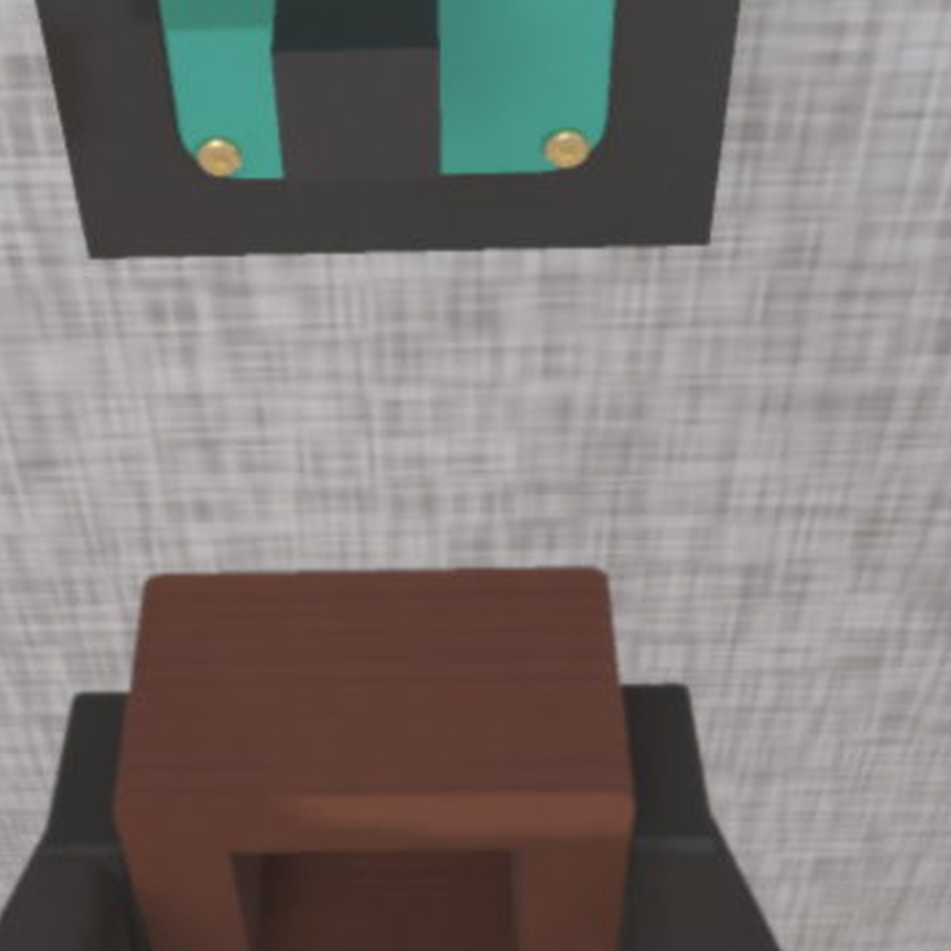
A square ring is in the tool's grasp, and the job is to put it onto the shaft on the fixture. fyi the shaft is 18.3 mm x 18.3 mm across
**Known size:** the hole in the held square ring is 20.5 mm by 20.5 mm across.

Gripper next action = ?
Move the square ring 3 mm to the left and 4 mm toward the viewer. Then guide it straight on.

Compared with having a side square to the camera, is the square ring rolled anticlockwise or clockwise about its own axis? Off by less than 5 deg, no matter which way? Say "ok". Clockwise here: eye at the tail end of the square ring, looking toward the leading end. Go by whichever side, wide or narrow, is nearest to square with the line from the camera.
ok
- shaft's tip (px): [358, 117]
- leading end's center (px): [382, 697]
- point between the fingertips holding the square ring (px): [382, 754]
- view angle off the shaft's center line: 38 deg
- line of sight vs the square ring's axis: 57 deg
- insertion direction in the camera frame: [0.01, -0.68, 0.73]
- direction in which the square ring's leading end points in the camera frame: [0.01, -0.68, 0.73]
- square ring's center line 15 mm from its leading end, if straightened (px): [381, 871]
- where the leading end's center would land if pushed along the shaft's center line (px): [386, 143]
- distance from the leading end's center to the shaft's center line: 5 mm
